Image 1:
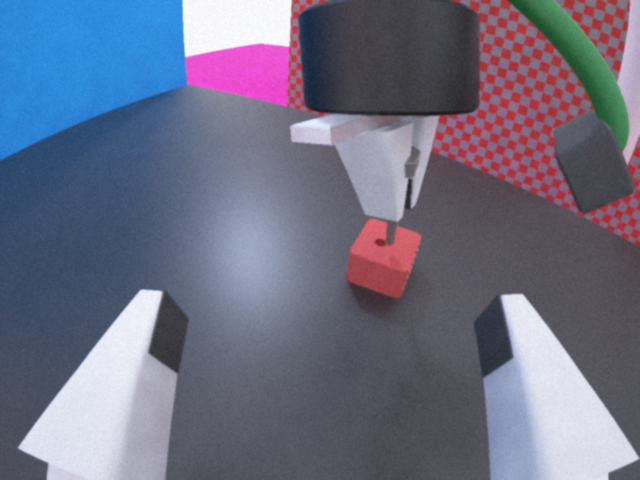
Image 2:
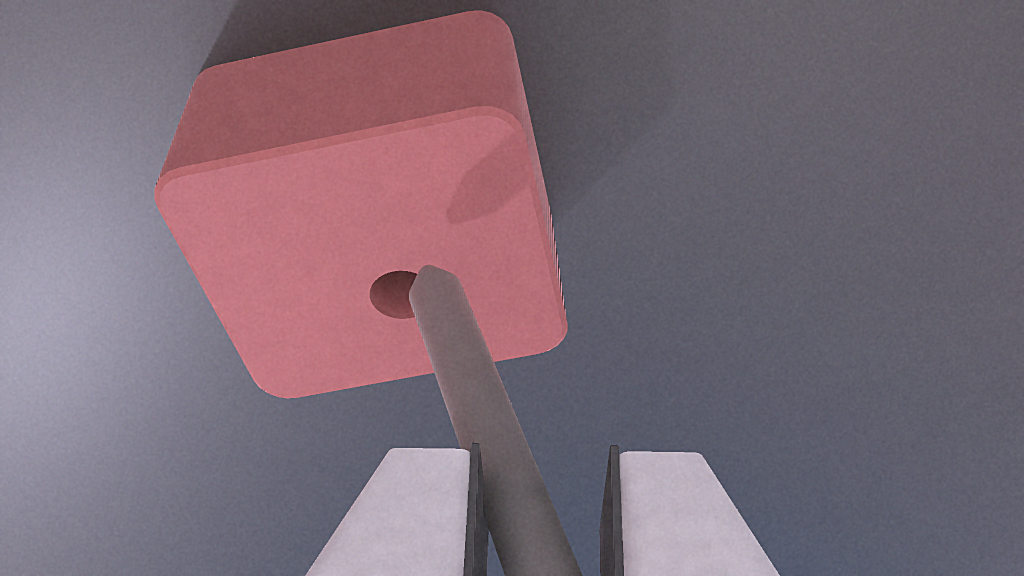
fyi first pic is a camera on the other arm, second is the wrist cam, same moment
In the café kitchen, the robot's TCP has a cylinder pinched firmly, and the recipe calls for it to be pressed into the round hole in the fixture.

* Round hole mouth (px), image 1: x=380, y=242
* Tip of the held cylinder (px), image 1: x=389, y=244
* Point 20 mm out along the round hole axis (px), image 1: x=386, y=215
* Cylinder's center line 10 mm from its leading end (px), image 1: x=391, y=233
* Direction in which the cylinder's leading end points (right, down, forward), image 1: [0.08, 0.63, 0.77]
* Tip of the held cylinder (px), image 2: x=427, y=272
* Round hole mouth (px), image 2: x=402, y=295
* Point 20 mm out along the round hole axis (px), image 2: x=396, y=428
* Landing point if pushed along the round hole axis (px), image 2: x=428, y=246
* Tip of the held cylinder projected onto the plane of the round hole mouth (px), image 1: x=388, y=250
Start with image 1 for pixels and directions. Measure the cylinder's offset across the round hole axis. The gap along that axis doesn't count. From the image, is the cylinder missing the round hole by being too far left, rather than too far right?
No
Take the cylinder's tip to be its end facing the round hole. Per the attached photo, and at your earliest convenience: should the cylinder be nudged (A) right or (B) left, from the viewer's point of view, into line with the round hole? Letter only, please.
B
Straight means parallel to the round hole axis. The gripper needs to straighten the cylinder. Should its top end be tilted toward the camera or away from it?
away
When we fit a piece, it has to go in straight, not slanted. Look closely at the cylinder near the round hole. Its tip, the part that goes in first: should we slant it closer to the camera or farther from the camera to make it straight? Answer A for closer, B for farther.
A
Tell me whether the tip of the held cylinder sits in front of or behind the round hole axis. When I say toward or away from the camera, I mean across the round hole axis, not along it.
In front
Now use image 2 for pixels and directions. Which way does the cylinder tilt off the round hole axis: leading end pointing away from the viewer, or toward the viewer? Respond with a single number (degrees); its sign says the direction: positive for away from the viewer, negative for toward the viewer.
+1
